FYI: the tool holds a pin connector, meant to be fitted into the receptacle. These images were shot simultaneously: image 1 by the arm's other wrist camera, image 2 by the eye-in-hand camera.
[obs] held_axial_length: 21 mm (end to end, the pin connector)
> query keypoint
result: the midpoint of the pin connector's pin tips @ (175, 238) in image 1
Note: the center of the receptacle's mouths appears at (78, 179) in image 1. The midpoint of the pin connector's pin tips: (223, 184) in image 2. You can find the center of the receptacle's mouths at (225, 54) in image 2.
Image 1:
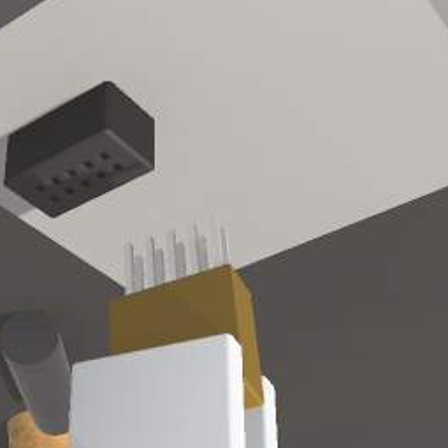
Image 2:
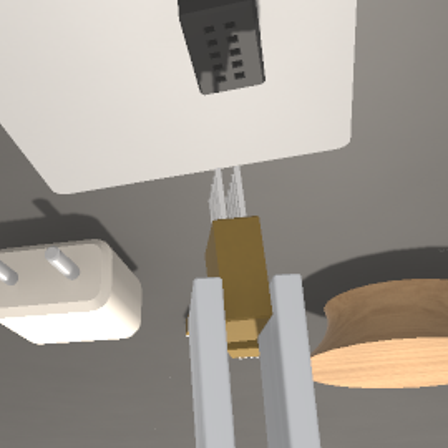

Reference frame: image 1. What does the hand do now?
Tilt the pin connector's back end 2.7° left and 4.3° farther from the camera, pivoting on its leading end. Turn it 13.0° counterclockwise, as seen from its back end. Shift the pin connector 1.12 cm left and 0.55 cm farther from the camera. Then slide it straight in.
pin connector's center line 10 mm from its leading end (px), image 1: (181, 313)
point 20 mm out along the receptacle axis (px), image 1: (71, 324)
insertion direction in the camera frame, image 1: [-0.01, -0.88, 0.48]
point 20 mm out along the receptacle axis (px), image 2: (239, 193)
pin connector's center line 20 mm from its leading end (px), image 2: (241, 321)
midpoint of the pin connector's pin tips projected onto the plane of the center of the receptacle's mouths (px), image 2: (216, 110)
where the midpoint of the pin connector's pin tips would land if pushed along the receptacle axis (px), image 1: (173, 152)
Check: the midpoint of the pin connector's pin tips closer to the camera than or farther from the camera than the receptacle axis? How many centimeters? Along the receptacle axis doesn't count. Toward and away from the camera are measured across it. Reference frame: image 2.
farther, 1.23 cm
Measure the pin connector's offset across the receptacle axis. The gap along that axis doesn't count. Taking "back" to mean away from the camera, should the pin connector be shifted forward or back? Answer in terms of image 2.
forward
